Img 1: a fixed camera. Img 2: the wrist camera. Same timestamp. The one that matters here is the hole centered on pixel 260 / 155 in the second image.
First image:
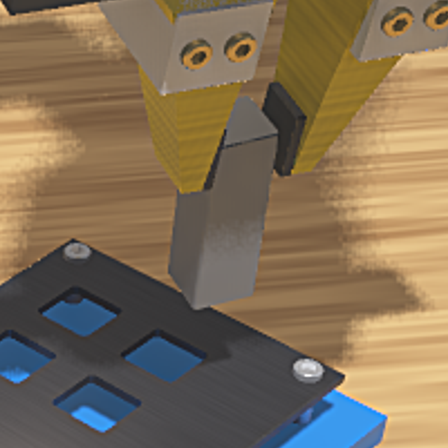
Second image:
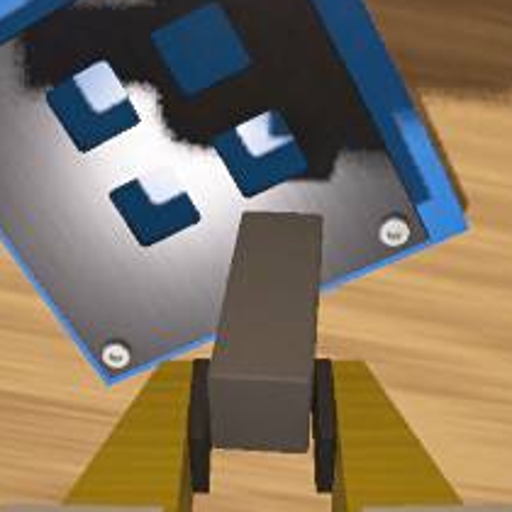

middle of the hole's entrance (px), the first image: [163, 355]
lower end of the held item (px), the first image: [209, 283]
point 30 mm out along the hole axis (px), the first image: [181, 238]
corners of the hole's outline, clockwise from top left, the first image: [117, 355], [157, 327], [210, 354], [170, 383]
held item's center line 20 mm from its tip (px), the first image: [220, 207]
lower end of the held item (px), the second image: [281, 245]
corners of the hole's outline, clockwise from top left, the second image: [209, 140], [276, 107], [310, 170], [244, 200]
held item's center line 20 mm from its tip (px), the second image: [272, 319]
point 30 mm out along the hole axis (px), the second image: [256, 228]
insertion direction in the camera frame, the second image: [0.02, -0.57, 0.82]
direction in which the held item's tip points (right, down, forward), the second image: [0.09, -0.63, 0.77]
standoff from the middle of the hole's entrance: 22.6 mm
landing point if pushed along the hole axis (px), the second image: [281, 189]
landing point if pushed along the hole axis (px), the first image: [195, 370]
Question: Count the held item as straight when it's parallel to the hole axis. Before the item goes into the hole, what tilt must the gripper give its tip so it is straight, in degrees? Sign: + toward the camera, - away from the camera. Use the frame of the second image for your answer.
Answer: -5°
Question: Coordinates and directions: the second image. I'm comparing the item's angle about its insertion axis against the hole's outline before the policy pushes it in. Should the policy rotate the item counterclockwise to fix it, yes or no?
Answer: Yes.
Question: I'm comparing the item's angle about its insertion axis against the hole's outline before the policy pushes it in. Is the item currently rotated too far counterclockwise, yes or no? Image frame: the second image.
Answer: No.
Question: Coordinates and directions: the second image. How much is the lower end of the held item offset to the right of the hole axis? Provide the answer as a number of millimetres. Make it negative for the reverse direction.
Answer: 4.0
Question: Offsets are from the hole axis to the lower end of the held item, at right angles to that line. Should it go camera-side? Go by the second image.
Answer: Yes.
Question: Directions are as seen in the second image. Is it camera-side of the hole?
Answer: No.
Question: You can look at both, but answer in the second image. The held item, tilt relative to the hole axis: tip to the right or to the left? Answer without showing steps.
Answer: right
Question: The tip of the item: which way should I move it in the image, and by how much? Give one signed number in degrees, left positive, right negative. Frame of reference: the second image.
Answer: 4°
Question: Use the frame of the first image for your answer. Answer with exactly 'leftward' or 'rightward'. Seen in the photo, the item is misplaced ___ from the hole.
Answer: rightward
